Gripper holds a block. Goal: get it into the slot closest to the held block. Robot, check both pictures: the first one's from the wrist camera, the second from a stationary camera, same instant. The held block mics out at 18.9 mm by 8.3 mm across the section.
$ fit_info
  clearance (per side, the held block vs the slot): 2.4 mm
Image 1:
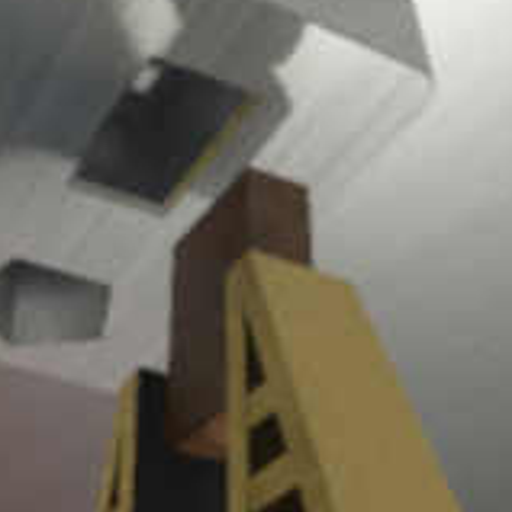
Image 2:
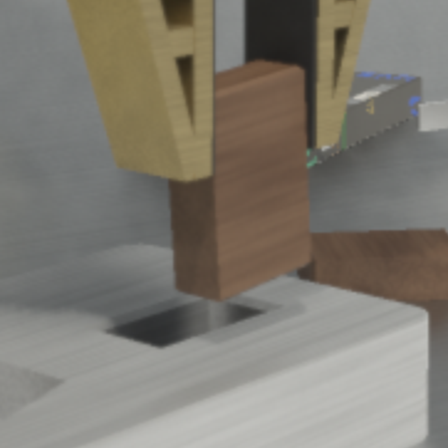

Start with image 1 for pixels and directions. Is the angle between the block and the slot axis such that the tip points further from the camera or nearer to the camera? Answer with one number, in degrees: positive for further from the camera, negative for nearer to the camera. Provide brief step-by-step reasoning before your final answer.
If it were straight, the block would be seen about 51° from end-on
It's seen about 54° from end-on
Its rear end leans 54 - 51 = 3° further from the camera, so its tip points nearer to the camera
So: -3

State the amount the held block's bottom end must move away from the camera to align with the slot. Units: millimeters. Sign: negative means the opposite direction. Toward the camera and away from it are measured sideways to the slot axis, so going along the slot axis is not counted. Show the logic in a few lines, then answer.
Image 1: tip at [238, 213], slot at [157, 142]
Image 2: tip at [244, 278], slot at [185, 316]
Let g be the gap along the axis, d the offset away from image 1's camera, and s the offset to the right in image 1
s ≈ 9.7 mm
In image 1 it looks 8.4 mm out along the axis: 0.73 g + 0.69 d - 0.04 s = 8.4
In image 2 it looks 5.0 mm out along the axis: 0.96 g - 0.28 d - 0.08 s = 5.0
Solving: g = 7.4 mm, d = 4.9 mm
So: -4.9

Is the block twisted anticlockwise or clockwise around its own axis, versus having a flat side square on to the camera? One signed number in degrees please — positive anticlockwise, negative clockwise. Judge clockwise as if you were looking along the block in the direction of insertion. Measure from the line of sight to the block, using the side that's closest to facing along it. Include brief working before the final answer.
Across its tip, its midline runs from [212, 205] to [262, 221]
Square to the camera, that would run from [209, 213] to [266, 213]
So it's rolled about 30° clockwise
So: -30

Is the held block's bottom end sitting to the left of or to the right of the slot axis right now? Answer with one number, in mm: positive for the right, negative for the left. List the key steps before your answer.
Tip at [238, 213], slot at [157, 142]
Gap along the axis ≈ 7.4 mm
Pushed straight in, it lands at [235, 168]
Its miss has a component of 77.7 px to the right
Scale that way ≈ 8.04 px/mm
Offset = 77.7 / 8.04 = 9.7 mm
So: 9.7

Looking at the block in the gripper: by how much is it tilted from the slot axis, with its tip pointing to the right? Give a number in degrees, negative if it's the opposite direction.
2
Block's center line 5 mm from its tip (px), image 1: [238, 247]
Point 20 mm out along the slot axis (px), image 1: [155, 273]
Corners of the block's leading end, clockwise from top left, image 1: [249, 165], [301, 183], [227, 255], [179, 240]
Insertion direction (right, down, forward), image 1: [0.01, -0.76, 0.65]
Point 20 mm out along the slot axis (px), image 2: [184, 178]
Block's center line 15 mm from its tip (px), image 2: [239, 174]
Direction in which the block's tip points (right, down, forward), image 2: [0.04, 0.96, 0.29]
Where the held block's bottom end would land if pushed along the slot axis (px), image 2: [244, 330]
